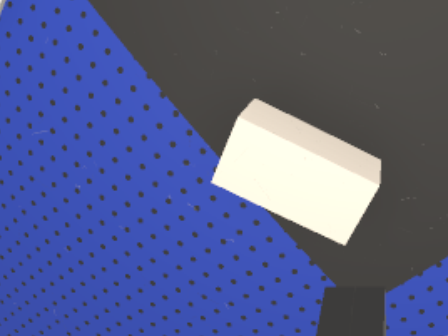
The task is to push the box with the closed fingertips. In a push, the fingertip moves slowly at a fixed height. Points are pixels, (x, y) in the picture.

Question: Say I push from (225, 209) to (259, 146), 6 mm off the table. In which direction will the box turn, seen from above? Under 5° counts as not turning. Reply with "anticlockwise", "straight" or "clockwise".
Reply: clockwise

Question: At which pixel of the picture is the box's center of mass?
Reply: (298, 170)

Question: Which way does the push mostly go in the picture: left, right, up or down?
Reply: up
